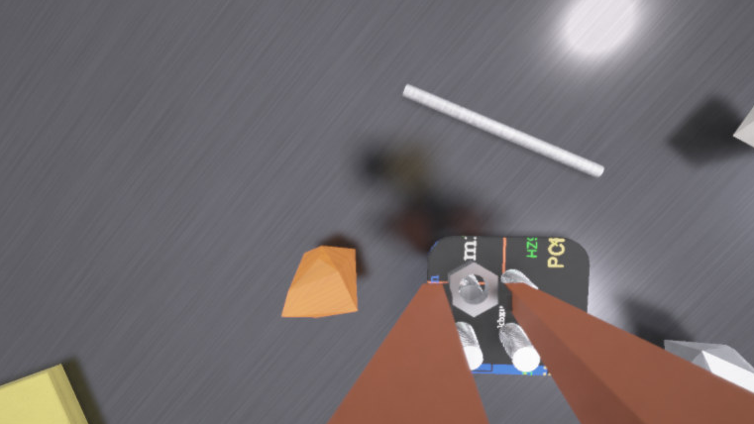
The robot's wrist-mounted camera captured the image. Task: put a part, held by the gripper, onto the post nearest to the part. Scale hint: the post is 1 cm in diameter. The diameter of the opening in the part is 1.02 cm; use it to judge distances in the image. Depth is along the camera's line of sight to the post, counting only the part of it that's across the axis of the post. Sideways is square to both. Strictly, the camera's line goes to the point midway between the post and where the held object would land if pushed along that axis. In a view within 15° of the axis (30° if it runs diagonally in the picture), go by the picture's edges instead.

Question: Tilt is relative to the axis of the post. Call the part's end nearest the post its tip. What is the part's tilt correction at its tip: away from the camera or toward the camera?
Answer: The tip needs 6° toward the camera.
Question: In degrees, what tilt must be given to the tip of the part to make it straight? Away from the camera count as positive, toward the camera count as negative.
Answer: -6°
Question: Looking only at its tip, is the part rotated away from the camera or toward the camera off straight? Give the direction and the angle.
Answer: Away from the camera, 6°
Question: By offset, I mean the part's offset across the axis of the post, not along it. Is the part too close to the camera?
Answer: Yes.
